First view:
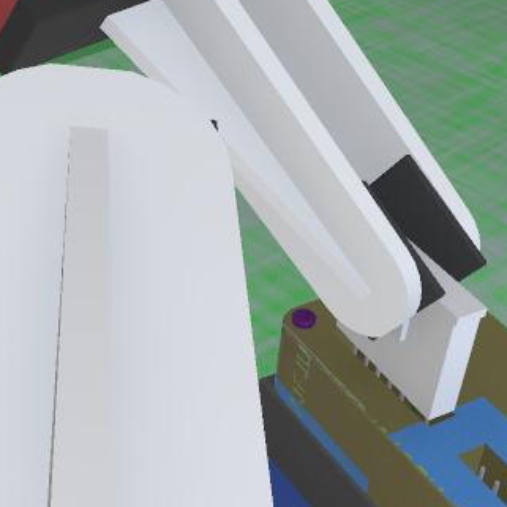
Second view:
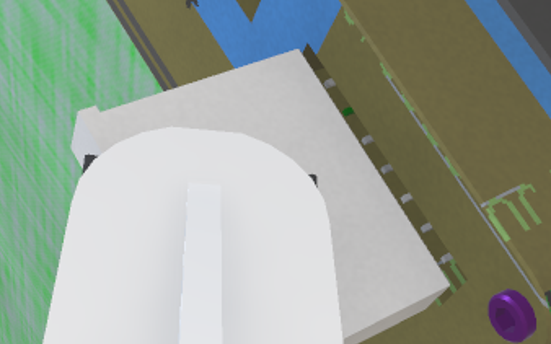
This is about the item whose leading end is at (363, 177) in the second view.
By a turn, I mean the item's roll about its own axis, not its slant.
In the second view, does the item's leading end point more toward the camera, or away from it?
away
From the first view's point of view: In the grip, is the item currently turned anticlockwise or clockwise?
clockwise
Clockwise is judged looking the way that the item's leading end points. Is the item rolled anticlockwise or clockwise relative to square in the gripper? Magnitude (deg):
clockwise, 17°
